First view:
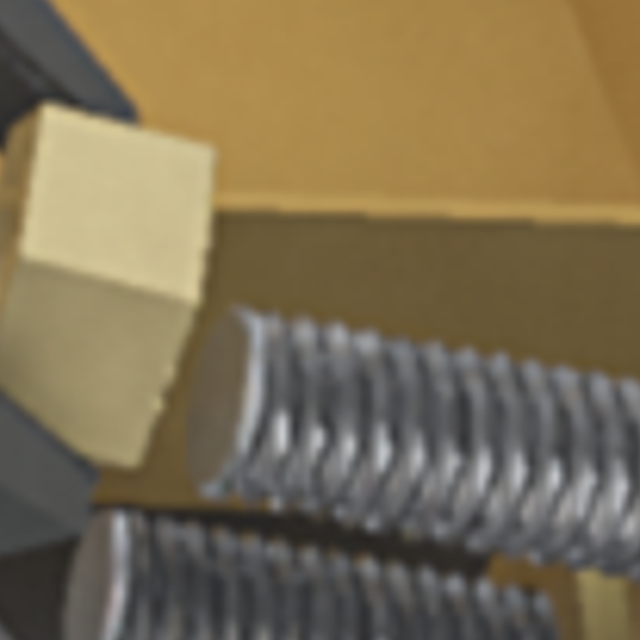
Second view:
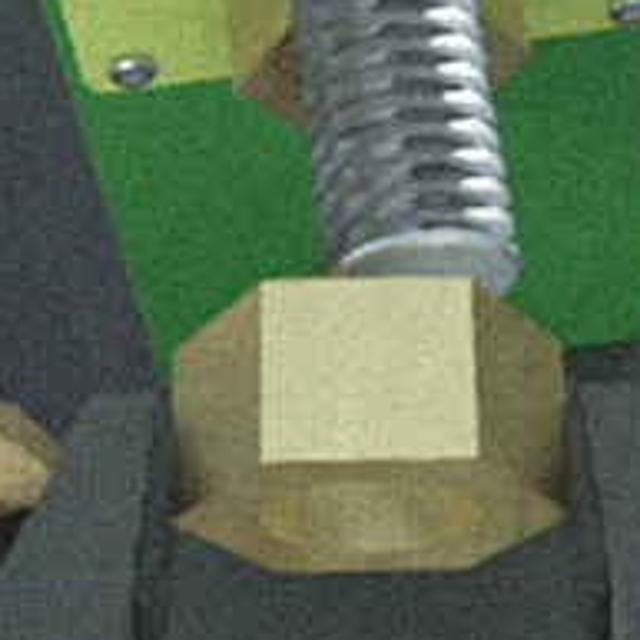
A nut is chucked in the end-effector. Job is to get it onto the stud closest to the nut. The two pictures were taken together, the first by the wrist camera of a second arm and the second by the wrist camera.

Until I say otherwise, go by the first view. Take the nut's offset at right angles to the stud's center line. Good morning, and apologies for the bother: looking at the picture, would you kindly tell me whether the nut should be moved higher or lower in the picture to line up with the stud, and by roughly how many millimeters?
Lower, by 5.9 mm

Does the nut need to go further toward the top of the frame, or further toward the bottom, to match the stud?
Further toward the bottom

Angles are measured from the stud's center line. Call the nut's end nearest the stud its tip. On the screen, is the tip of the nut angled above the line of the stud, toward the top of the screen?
No

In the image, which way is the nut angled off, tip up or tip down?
Tip down

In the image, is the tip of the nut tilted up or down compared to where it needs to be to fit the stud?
down

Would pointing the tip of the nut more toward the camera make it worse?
Yes

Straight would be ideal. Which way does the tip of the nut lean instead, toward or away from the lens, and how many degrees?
Toward the lens, 4°

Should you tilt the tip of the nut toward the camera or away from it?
away
